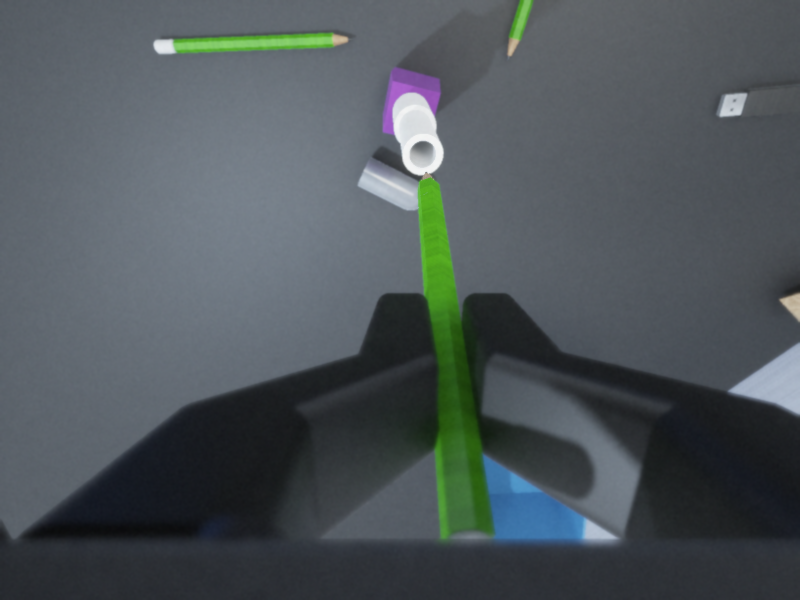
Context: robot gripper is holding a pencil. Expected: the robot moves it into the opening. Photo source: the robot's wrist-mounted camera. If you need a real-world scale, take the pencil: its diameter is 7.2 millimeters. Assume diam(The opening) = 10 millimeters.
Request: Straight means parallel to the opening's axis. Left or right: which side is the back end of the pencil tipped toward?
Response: Left

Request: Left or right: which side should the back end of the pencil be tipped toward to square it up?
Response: Right

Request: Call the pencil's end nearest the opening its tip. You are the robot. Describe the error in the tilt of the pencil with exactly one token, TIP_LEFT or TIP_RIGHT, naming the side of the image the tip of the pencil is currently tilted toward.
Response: TIP_RIGHT

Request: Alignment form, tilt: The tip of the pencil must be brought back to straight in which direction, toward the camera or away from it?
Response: The tip must be brought back 5° away from the camera.

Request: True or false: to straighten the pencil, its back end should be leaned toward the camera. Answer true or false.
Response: true

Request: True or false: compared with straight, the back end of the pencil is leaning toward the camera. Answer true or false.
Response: false
